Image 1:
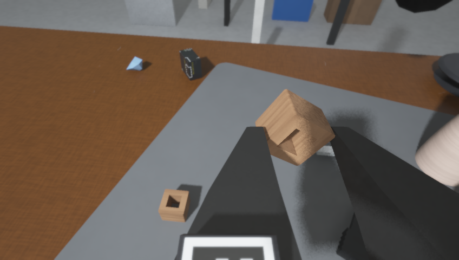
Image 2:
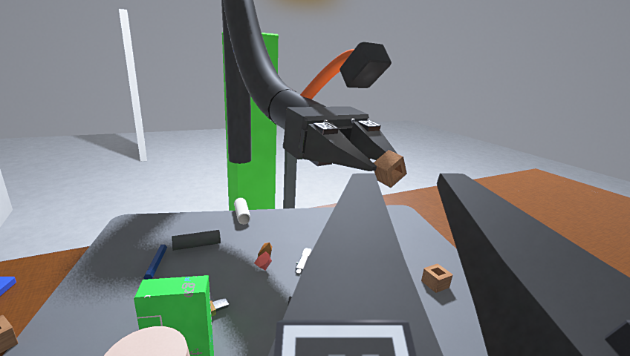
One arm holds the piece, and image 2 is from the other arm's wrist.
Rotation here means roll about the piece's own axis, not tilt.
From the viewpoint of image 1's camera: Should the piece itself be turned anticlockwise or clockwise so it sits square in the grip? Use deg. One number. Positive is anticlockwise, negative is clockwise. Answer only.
31.9

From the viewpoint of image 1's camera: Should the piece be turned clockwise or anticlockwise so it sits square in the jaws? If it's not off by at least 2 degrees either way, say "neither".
anticlockwise

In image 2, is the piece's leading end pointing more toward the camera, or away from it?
toward
